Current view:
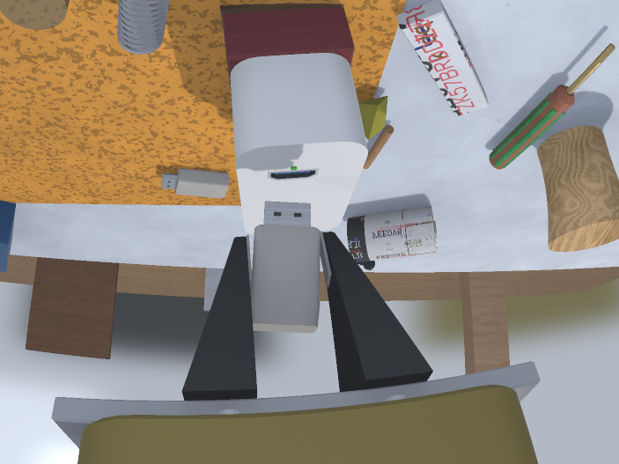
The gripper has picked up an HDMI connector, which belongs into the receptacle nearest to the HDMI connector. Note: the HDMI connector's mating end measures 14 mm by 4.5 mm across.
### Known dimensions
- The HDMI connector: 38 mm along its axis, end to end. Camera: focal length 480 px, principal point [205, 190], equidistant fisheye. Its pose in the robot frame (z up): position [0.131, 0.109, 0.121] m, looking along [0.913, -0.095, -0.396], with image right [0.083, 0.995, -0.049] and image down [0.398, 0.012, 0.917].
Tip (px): [287, 205]
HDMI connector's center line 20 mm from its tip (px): [285, 266]
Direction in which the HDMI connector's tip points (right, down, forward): [0.09, -0.88, 0.47]
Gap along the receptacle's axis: 10.9 mm
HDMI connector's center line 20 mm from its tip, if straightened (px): [292, 268]
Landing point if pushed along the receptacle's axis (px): [284, 173]

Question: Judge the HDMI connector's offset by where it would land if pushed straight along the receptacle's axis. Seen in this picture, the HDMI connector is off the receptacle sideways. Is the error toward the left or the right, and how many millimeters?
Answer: Toward the left, 2.8 mm

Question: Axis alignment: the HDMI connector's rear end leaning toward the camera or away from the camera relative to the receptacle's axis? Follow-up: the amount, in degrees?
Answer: Toward, 6°

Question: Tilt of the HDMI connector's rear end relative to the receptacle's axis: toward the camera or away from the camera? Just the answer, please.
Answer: Toward

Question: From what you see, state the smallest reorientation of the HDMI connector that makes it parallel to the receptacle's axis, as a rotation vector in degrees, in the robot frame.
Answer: [-6, 5, 0]

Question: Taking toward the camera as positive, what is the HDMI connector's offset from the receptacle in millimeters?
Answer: 1.9 mm

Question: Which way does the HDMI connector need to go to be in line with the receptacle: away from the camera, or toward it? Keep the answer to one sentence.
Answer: It needs to go away from the camera.

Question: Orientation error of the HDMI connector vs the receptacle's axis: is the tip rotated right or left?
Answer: Right

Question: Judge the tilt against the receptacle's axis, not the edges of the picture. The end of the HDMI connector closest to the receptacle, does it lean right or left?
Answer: It leans right.

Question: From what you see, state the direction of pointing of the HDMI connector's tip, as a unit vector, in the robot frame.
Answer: [0.09, 0.04, -1.00]

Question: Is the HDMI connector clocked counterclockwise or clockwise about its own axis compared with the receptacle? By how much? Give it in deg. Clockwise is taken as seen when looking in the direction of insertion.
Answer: Clockwise, 3°

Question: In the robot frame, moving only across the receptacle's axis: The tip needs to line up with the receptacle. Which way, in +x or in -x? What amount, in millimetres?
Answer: +x, 1.6 mm
